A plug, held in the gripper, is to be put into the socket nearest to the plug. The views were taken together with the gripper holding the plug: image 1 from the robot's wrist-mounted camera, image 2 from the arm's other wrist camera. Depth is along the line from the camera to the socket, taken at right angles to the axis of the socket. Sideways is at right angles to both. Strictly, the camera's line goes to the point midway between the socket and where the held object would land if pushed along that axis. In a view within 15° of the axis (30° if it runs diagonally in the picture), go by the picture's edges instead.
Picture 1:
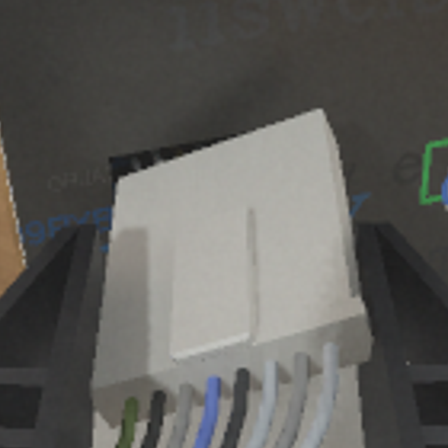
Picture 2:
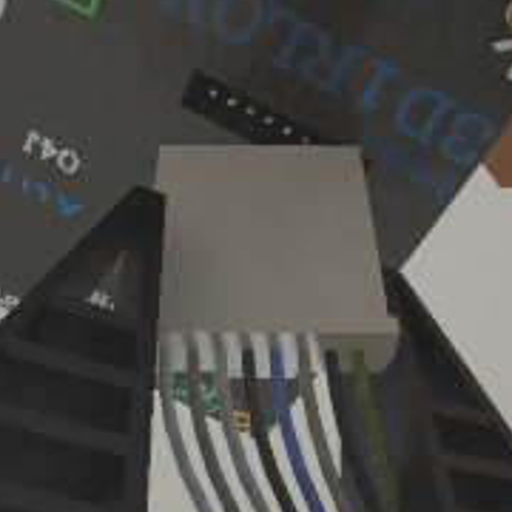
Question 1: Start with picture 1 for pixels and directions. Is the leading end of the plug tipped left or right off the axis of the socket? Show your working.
Leading end at [226, 160]
20 mm back along its center line: [227, 295]
If it were straight, that would be at [289, 274]
The difference has a component of 63.8 px left
At about 11.29 px/mm, that's 63.8 / 11.29 = 5.7 mm
Its back end leans asin(5.7 / 20) = 17° that way, so its leading end points right
Final answer: Right
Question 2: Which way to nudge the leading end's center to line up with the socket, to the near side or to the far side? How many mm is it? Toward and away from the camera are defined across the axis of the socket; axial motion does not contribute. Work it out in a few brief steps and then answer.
Picture 1: leading end at [226, 160], socket at [217, 160]
Picture 2: leading end at [259, 161], socket at [274, 132]
Let g be the gap along the axis, d the offset away from picture 1's camera, and s the offset to the right in picture 1
s ≈ 0.8 mm
In picture 1 it looks 0.4 mm out along the axis: 0.57 g + 0.82 d - 0.01 s = 0.4
In picture 2 it looks 3.8 mm out along the axis: 0.57 g - 0.77 d + 0.3 s = 3.8
Solving: g = 3.6 mm, d = -2.0 mm
Final answer: 2.0 mm to the far side
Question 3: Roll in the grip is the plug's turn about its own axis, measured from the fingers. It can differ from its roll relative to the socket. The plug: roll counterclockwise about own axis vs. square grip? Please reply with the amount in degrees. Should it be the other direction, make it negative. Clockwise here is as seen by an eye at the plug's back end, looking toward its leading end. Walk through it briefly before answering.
Across its leading end, its midline runs from [128, 193] to [329, 125]
Square in the fingers, that would run from [117, 161] to [335, 159]
So it's rolled about 22° counterclockwise
Final answer: 22
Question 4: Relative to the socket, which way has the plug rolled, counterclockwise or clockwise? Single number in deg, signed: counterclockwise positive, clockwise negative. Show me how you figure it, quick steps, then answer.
Across its leading end, its midline runs from [128, 193] to [329, 125]
Matched to the socket, that would run from [117, 163] to [335, 157]
So it's rolled about 21° counterclockwise
Final answer: 21
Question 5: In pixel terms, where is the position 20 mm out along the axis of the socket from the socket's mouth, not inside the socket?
[276, 269]
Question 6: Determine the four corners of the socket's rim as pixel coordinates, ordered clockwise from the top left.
[108, 157], [319, 119], [318, 163], [114, 202]
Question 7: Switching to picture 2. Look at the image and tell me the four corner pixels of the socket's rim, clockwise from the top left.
[194, 68], [372, 161], [351, 194], [178, 104]
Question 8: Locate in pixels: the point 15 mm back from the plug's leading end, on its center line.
[260, 246]
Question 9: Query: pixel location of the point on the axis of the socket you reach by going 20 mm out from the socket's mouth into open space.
[222, 233]
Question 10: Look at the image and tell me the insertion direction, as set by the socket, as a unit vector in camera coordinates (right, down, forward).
[0.31, -0.59, 0.75]
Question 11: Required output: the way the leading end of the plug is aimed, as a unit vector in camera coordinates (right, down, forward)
[0.03, -0.64, 0.77]
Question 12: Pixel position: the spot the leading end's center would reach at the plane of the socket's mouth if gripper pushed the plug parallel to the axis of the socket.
[267, 145]
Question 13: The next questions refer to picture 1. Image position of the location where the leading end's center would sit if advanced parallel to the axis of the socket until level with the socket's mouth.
[217, 143]
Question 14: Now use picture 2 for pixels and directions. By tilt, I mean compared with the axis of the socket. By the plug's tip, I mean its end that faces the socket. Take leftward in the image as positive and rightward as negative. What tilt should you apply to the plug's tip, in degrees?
-16°
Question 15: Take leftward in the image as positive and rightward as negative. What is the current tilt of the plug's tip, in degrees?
16°
